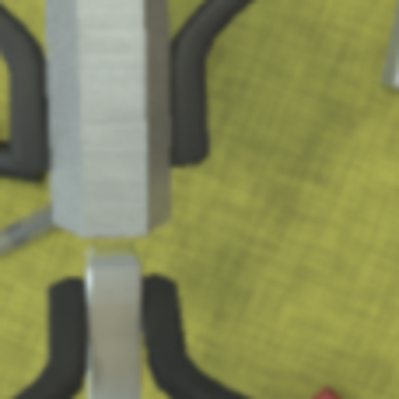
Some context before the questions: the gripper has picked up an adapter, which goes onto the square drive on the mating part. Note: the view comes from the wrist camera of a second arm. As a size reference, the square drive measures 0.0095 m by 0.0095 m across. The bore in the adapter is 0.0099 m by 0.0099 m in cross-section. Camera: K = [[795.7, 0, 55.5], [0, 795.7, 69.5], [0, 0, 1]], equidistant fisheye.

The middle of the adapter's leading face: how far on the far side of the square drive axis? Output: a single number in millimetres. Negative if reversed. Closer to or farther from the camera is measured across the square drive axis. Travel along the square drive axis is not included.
-0.2
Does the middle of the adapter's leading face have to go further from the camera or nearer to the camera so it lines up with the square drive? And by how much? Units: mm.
Further, 0.2 mm
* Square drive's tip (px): (112, 250)
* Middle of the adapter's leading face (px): (112, 222)
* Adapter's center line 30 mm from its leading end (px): (108, 49)
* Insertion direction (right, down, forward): [0.03, 0.99, 0.10]
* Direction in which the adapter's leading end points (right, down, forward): [0.03, 0.99, 0.10]
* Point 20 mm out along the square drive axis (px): (110, 138)
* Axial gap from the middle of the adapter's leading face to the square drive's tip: 5.2 mm
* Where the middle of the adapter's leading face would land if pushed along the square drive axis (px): (112, 250)
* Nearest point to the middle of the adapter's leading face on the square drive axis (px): (112, 221)
